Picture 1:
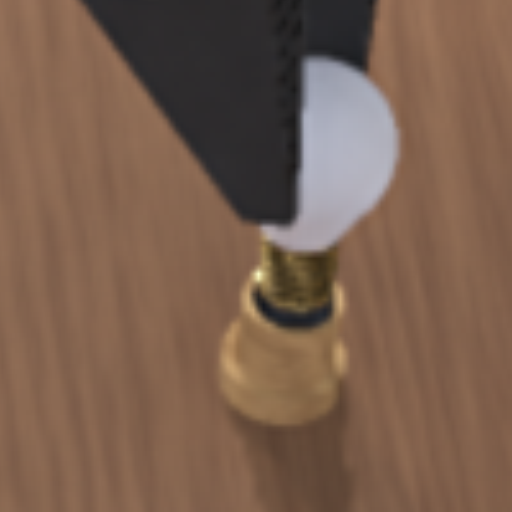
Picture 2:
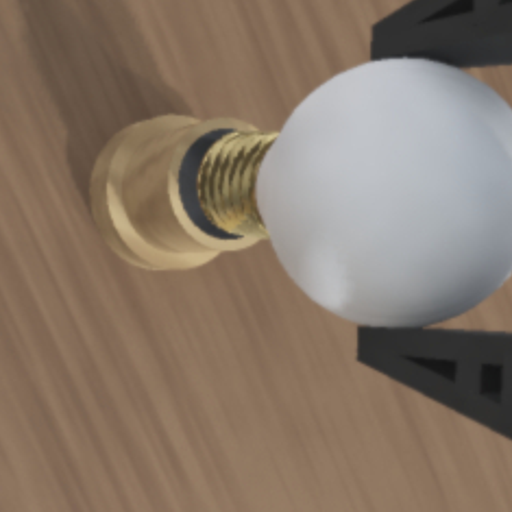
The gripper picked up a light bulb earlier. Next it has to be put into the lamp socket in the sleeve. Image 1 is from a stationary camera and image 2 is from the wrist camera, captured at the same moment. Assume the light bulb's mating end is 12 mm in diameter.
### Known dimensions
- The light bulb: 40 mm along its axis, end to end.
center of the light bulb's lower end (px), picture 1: (296,288)
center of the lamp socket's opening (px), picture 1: (294,298)
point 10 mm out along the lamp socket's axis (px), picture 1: (302,254)
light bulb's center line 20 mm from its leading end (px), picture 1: (305,184)
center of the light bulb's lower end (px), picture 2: (237,182)
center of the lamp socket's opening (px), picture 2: (227,184)
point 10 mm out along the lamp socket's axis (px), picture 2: (272,177)
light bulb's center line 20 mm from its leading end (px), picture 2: (349,191)
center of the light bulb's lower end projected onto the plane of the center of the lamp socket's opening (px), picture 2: (227,184)
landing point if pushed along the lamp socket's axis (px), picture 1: (294,299)
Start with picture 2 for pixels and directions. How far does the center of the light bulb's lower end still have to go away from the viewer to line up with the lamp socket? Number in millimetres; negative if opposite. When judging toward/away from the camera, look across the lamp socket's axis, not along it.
+0.1
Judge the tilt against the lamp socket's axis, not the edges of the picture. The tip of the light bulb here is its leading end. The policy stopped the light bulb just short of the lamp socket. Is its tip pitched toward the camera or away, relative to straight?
Its tip is pitched toward the camera.
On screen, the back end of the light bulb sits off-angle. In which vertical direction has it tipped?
Down
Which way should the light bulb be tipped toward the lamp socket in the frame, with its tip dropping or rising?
dropping
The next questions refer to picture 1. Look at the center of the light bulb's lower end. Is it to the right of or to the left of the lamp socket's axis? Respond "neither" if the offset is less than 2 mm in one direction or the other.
neither
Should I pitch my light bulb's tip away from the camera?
Yes.
